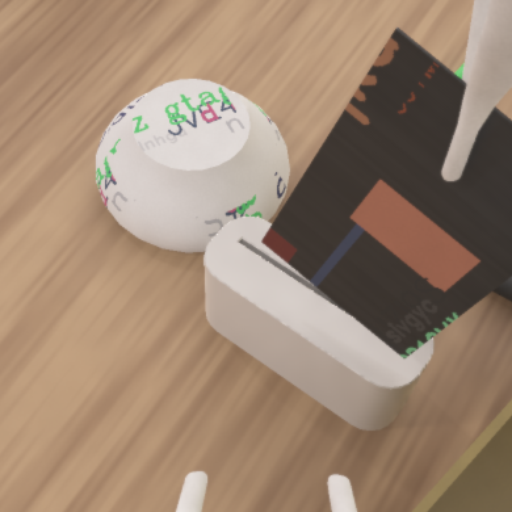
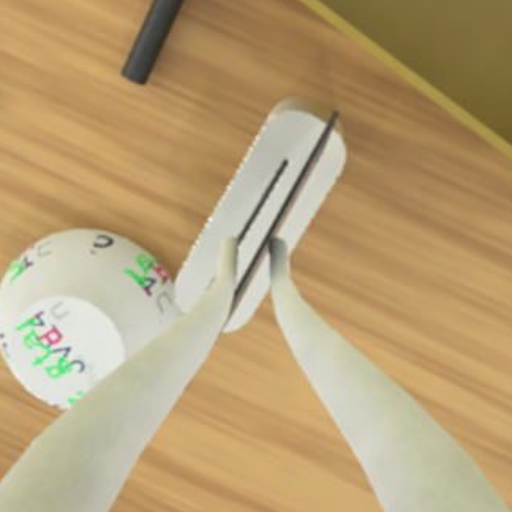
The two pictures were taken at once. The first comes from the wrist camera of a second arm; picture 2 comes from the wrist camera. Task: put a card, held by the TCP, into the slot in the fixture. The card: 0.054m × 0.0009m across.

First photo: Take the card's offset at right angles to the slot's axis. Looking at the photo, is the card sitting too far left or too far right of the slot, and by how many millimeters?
Too far right, 7.7 mm
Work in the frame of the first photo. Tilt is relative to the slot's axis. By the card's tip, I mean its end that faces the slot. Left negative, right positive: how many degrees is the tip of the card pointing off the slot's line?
-15.4°
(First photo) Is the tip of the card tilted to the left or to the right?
The tip is tilted to the left.
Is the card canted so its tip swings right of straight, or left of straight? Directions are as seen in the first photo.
Left
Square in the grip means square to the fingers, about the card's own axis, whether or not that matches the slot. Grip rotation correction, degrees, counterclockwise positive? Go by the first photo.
+28.0°
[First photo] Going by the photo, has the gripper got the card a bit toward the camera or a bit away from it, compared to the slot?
A bit toward the camera, 11.3 mm.
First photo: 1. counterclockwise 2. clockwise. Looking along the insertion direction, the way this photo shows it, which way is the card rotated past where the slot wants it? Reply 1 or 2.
1
